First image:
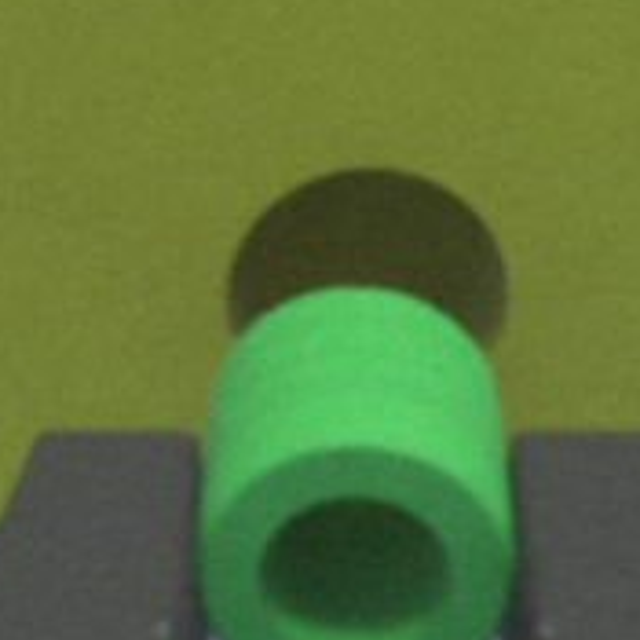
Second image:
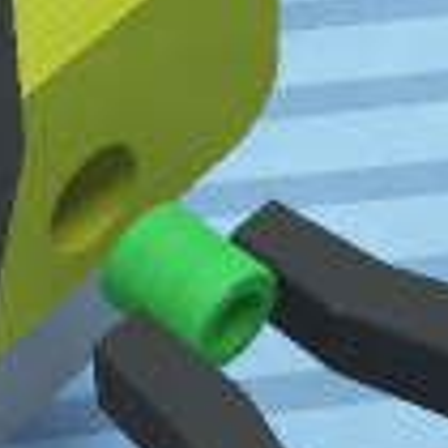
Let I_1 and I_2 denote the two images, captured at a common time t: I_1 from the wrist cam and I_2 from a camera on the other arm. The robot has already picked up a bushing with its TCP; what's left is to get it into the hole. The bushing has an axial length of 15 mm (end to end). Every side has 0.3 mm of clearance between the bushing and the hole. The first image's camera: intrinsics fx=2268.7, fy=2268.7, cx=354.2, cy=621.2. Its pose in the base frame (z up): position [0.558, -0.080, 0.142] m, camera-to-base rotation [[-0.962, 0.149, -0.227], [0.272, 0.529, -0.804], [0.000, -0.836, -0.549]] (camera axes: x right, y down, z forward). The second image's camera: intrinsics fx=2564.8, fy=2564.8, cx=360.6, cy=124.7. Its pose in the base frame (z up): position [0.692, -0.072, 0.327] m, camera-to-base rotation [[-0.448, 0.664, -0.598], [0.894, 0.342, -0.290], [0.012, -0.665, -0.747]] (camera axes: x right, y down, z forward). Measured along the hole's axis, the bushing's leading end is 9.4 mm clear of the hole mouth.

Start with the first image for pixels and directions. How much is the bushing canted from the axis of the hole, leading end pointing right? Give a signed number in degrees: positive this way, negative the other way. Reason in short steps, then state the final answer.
Leading end at [354, 420]
10 mm back along its center line: [354, 522]
If it were straight, that would be at [365, 521]
The difference has a component of 11.1 px left
At about 21.38 px/mm, that's 11.1 / 21.38 = 0.5 mm
Its tail end leans asin(0.5 / 10) = 3° that way, so its leading end points right
=> 3

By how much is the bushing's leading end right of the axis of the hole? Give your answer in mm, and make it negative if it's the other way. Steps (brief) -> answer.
Leading end at [354, 420], hole at [367, 302]
Gap along the axis ≈ 9.4 mm
Pushed straight in, it lands at [345, 337]
Its miss has a component of 25.9 px left
Scale that way ≈ 18.63 px/mm
Offset = 25.9 / 18.63 = 1.4 mm
=> -1.4

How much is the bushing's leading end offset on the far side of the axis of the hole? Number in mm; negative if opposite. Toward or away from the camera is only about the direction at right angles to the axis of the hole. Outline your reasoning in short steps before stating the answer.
The first image: leading end at [354, 420], hole at [367, 302]
The second image: leading end at [145, 254], hole at [93, 198]
Let g be the gap along the axis, d the offset away from the first image's camera, and s the offset to the right in the first image
s ≈ -1.4 mm
In the first image it looks 5.8 mm out along the axis: 0.43 g + 0.9 d + 0.01 s = 5.8
In the second image it looks 8.8 mm out along the axis: 0.88 g + 0.44 d + 0.19 s = 8.8
Solving: g = 9.3 mm, d = 2.0 mm
=> 2.0
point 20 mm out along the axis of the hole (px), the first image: [392, 489]
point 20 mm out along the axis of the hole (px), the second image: [218, 282]
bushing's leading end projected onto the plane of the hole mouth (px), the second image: [88, 215]

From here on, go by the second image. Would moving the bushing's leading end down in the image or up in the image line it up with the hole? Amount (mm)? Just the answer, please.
2.0 mm up

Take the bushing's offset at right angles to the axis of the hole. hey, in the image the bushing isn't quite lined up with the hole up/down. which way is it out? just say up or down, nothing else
down
